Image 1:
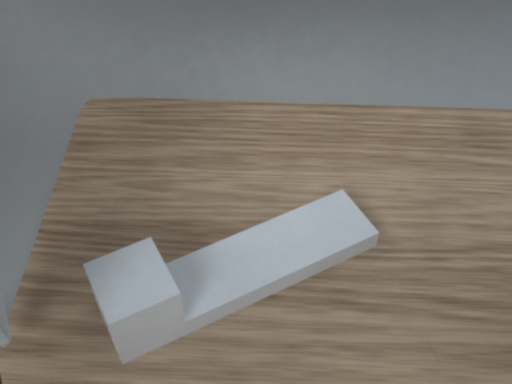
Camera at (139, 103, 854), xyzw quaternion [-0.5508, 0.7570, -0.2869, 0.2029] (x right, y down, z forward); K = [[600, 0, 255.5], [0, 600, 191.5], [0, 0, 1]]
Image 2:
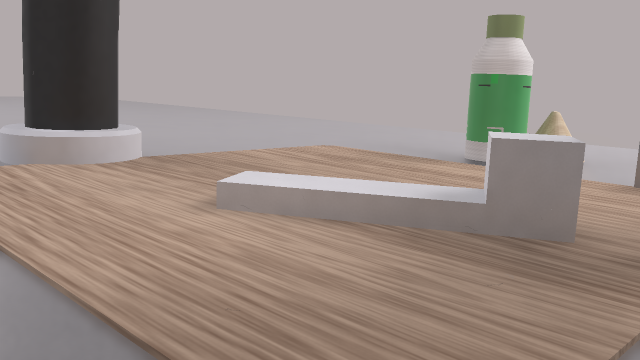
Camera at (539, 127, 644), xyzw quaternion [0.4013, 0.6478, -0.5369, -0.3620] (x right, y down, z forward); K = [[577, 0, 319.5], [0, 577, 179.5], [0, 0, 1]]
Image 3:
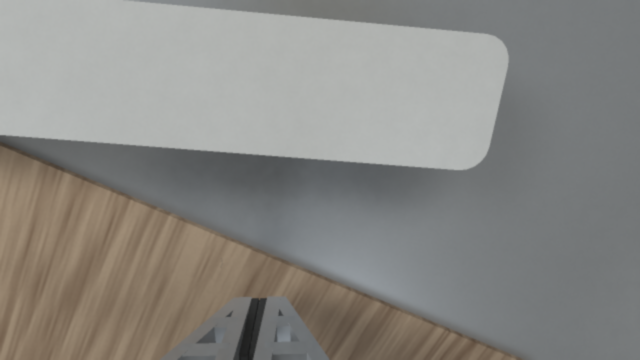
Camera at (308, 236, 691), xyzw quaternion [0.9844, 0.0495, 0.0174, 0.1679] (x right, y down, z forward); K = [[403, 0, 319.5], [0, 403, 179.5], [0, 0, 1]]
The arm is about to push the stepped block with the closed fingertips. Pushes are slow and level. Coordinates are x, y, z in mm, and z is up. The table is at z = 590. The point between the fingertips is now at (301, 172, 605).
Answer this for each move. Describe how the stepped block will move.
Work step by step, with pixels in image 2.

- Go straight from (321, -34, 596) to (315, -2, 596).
Center of mass: (432, 191)
Path: (197, 185) to (264, 190)
The line of the push goes through the center of mass.
That leaves almost no lever to turn it.
Answer: It slides along with almost no turn.
